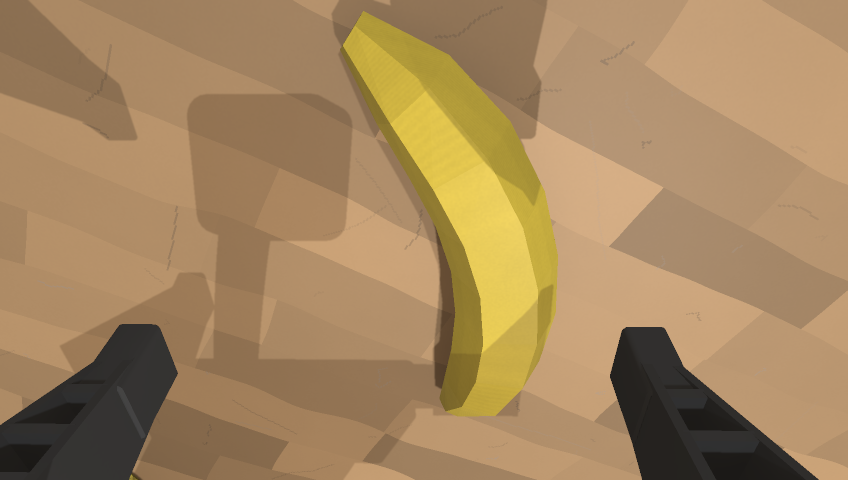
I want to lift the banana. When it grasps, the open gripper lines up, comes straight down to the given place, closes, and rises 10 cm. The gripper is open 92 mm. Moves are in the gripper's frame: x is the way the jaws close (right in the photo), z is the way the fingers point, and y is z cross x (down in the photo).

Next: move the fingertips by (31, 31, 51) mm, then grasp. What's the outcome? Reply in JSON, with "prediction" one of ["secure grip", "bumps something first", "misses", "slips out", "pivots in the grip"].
{"prediction": "secure grip"}

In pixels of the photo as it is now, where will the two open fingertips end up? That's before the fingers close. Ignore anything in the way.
(359, 303) and (652, 304)

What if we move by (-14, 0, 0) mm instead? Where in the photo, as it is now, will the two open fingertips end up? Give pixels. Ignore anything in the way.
(103, 349) and (545, 352)

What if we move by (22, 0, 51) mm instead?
(318, 218) and (643, 218)
